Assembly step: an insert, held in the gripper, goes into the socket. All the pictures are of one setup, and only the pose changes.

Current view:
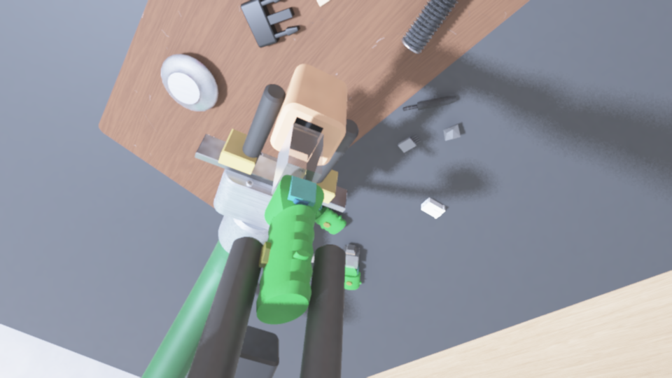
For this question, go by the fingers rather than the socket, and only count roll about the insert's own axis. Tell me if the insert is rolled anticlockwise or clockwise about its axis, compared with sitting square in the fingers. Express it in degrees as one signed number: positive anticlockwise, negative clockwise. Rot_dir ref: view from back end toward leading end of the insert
-21.1
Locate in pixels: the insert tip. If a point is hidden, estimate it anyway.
(301, 133)
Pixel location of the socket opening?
(305, 133)
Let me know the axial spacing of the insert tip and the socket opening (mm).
1

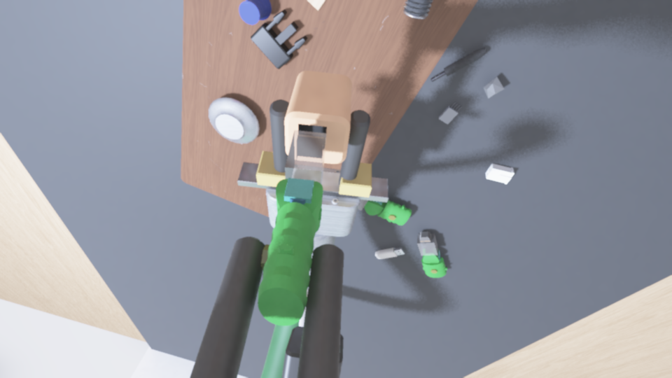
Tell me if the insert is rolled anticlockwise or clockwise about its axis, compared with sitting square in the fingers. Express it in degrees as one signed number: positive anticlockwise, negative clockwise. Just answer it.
0.0
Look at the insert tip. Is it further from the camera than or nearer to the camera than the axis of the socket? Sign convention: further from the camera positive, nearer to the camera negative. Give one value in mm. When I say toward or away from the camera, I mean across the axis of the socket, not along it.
0
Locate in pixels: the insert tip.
(311, 139)
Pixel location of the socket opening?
(312, 136)
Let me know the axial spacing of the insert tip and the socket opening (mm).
3

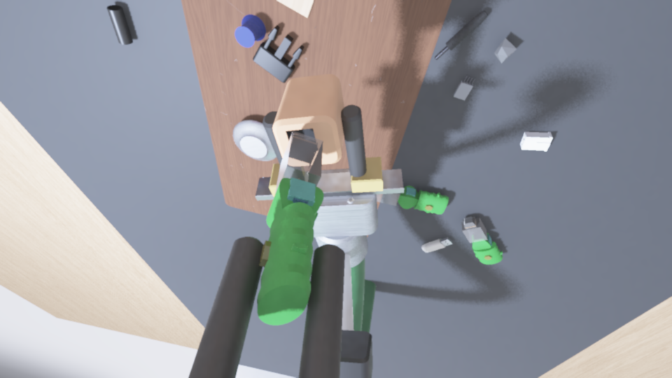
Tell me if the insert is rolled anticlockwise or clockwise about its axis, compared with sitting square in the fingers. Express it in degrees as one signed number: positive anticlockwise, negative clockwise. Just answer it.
-16.8
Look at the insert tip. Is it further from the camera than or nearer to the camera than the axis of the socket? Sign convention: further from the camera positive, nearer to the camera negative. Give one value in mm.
0
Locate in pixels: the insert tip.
(302, 143)
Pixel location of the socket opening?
(302, 141)
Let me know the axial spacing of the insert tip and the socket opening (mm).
2

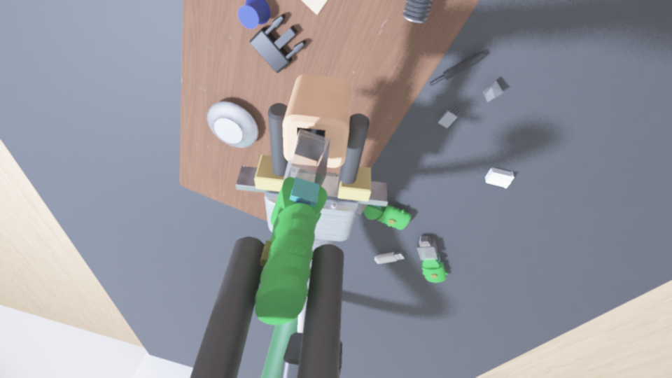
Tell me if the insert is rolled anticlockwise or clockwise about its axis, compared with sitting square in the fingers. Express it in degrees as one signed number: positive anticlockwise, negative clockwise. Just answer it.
-15.9
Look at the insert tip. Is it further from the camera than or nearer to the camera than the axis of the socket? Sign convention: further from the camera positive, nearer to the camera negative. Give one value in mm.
0
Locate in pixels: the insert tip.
(310, 140)
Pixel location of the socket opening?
(310, 140)
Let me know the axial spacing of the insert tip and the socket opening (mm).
0

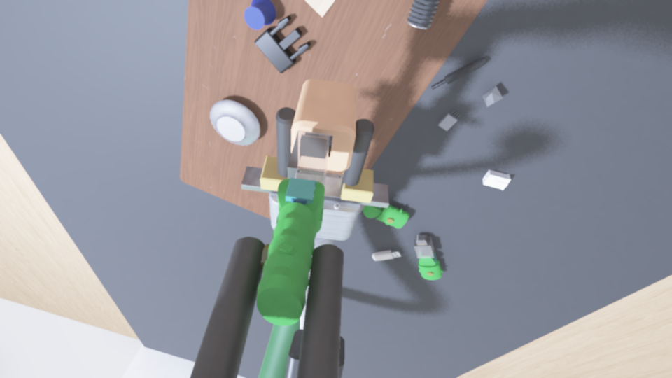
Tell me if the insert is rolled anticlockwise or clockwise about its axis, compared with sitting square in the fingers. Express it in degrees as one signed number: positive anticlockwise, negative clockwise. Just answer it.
0.0
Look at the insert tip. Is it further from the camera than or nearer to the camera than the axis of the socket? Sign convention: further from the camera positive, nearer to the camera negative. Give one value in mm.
-6
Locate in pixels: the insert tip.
(315, 139)
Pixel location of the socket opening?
(318, 145)
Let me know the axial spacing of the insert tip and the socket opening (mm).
3
